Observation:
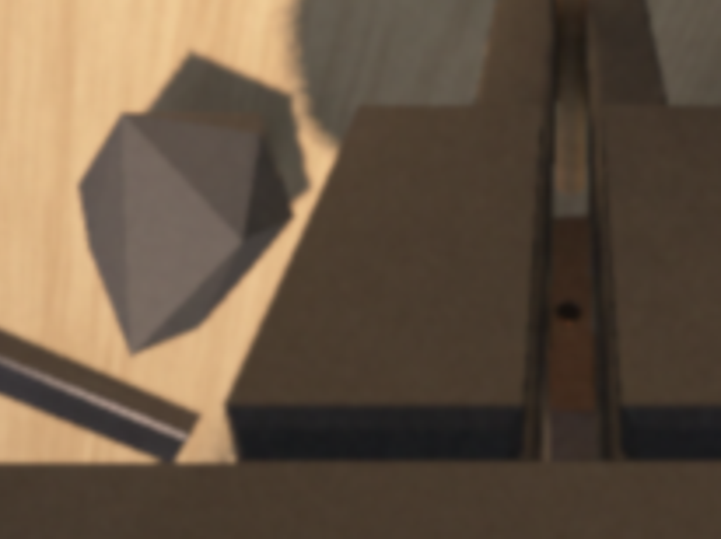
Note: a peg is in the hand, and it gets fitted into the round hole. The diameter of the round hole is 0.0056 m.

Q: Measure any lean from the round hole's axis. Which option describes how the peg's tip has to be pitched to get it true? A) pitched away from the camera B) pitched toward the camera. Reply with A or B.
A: A
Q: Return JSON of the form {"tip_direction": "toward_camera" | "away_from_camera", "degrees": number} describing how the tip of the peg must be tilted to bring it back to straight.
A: {"tip_direction": "away_from_camera", "degrees": 4}
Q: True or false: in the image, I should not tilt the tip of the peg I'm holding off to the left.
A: False
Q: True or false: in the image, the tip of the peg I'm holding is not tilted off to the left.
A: True
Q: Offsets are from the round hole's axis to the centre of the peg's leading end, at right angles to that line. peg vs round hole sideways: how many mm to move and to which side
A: 2.0 mm, right
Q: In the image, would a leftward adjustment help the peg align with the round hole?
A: No
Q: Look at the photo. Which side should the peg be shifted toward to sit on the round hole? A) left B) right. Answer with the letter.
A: B
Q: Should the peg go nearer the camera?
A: No
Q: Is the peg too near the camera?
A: Yes
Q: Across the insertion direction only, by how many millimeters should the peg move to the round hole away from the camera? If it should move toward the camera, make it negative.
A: +8.7 mm
